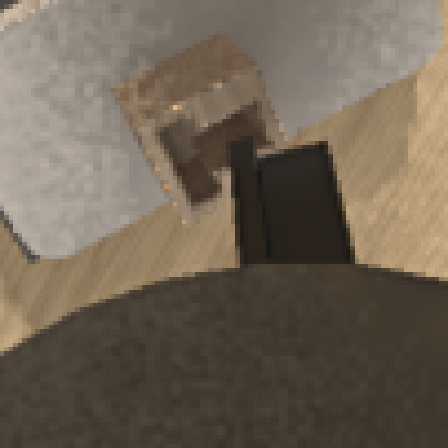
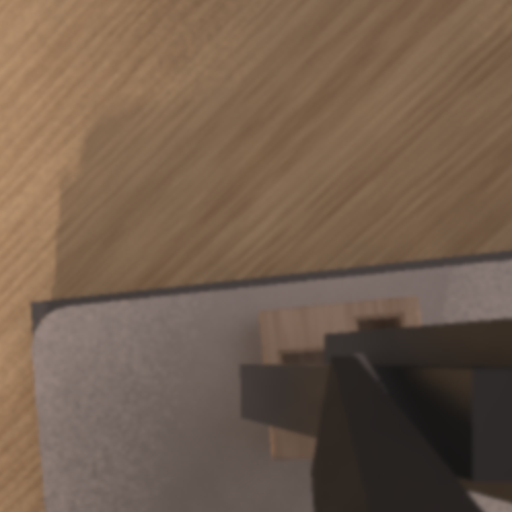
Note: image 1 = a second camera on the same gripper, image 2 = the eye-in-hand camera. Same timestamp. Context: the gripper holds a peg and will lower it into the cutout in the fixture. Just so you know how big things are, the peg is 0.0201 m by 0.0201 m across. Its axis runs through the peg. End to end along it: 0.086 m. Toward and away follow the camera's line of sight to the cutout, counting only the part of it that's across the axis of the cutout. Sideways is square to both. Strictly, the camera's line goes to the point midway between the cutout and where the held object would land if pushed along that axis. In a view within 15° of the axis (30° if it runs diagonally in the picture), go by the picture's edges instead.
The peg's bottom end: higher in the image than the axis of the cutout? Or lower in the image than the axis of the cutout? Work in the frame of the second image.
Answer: Lower

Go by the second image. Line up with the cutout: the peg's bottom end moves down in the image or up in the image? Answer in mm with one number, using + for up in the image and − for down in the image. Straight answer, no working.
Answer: 1.3

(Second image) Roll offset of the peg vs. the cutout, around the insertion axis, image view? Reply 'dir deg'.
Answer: cw 5

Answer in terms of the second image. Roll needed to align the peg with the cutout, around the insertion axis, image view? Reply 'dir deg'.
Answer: ccw 5

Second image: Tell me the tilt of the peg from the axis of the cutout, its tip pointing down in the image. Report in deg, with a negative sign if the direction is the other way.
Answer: 1

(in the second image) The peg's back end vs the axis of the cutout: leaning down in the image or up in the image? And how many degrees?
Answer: 1 degree up

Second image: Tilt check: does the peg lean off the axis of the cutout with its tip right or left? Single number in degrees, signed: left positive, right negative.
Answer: 18

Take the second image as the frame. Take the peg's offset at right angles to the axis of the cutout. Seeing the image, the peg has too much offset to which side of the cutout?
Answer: The left
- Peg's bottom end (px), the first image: [285, 168]
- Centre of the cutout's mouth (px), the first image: [220, 147]
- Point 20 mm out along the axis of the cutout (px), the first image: [252, 187]
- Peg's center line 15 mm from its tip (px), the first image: [292, 210]
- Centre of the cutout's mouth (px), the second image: [343, 379]
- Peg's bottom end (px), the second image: [297, 390]
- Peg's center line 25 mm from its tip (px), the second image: [345, 396]
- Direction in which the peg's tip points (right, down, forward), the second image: [0.00, 0.03, 1.00]
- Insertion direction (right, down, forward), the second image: [0.31, 0.01, 0.95]
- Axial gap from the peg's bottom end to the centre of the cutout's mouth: 20.7 mm
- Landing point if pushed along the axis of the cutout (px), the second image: [301, 385]
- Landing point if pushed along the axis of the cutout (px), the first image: [250, 129]
